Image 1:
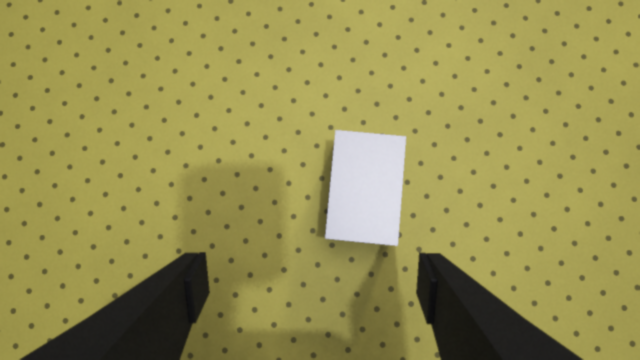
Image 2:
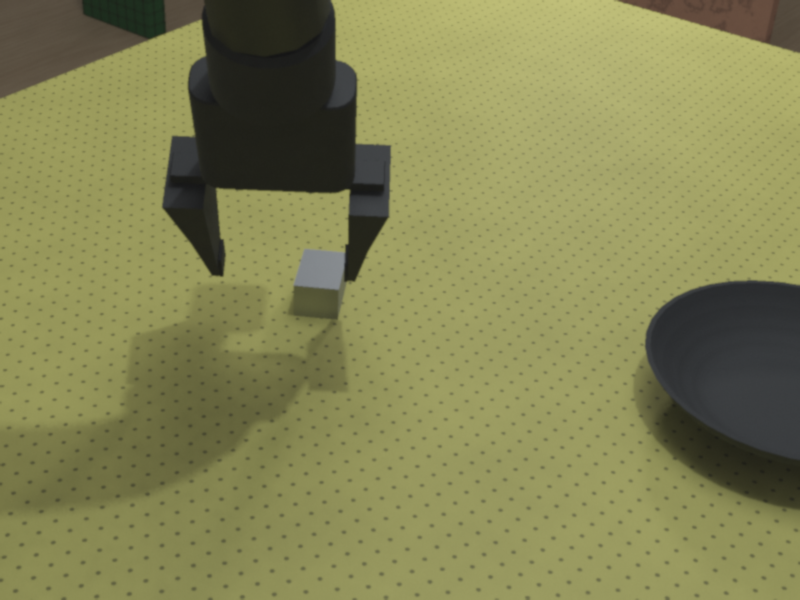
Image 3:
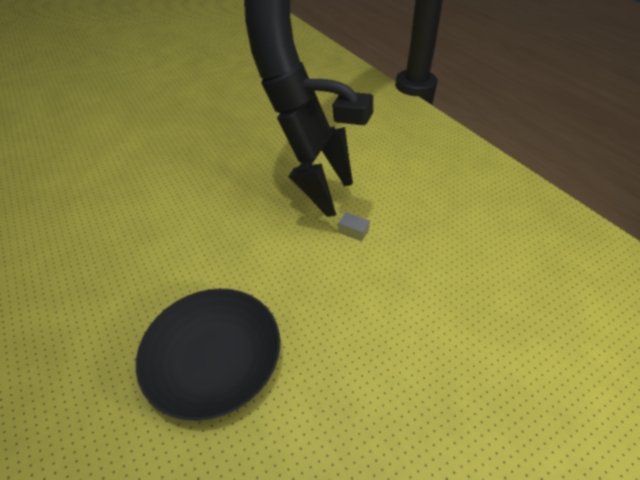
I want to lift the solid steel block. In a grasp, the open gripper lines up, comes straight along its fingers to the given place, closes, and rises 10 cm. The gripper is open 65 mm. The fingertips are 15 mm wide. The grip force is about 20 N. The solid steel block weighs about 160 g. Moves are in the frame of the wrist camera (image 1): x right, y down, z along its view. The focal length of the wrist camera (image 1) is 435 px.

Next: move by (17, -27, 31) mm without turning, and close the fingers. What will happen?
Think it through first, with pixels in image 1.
Open fingertips: (273, 185) and (443, 185)
Their height above the table: 10 mm
Way in: clear.
The fingers overlap it by 15 mm from their tips.
Width at the pads: 26 mm
Once gripped, the pads press on it head-on.
Weight: about 160 g
Center of mass: (363, 189)
The pads can hold that.
Answer: It's held firmly, and lifts cleanly.
